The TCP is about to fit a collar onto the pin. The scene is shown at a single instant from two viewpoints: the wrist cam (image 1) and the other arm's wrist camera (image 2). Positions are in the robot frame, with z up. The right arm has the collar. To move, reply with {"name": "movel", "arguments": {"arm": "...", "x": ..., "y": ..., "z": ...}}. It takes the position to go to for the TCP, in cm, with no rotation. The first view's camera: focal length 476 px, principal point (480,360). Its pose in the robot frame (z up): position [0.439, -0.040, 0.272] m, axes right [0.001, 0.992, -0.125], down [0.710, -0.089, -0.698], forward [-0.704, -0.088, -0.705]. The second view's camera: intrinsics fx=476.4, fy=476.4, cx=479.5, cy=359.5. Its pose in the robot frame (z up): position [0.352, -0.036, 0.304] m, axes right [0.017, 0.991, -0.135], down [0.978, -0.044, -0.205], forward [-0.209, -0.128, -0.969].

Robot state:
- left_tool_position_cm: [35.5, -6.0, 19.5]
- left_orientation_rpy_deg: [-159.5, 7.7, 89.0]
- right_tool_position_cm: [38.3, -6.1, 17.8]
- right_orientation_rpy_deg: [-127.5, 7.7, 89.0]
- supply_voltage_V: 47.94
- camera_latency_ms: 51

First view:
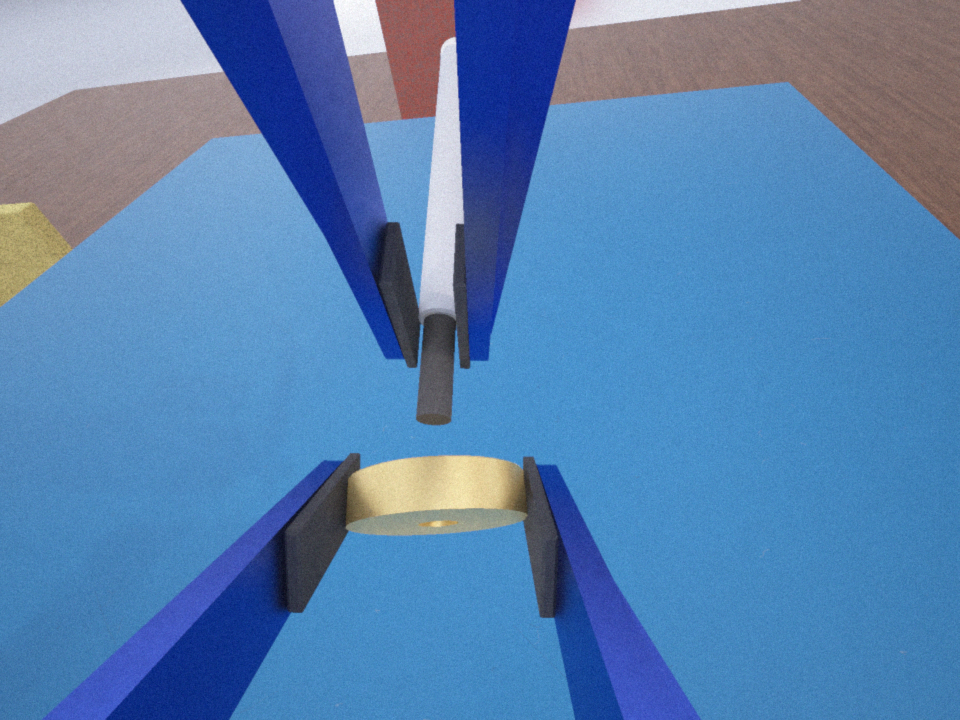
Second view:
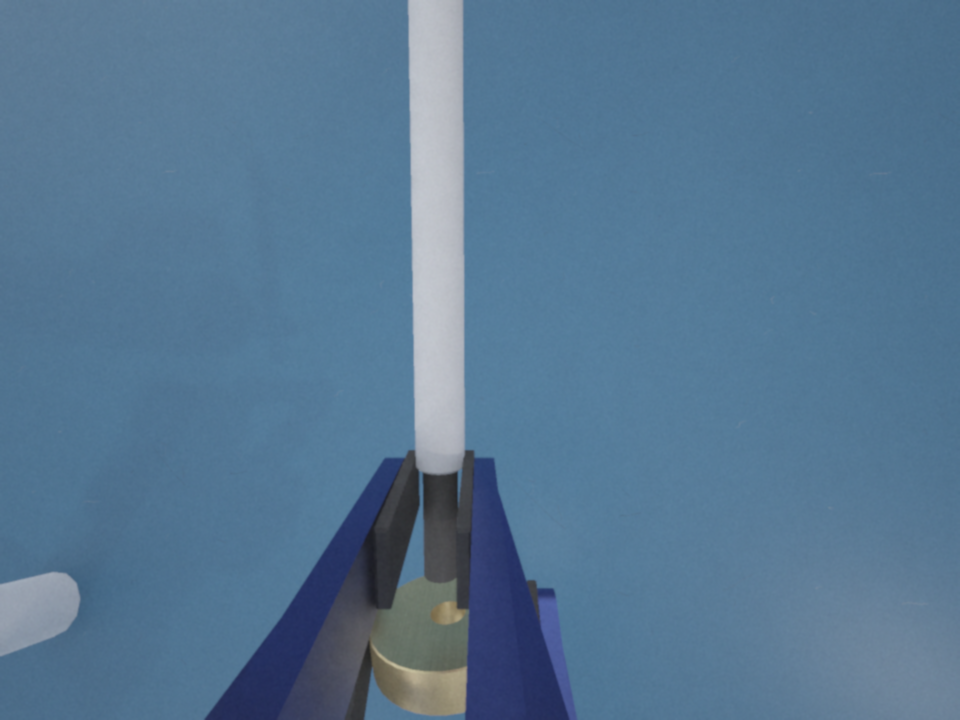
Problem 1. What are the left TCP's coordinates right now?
[35.5, -6.0, 19.5]
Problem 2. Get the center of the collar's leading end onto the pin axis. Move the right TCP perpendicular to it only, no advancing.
{"name": "movel", "arguments": {"arm": "right", "x": 38.4, "y": -6.2, "z": 18.1}}
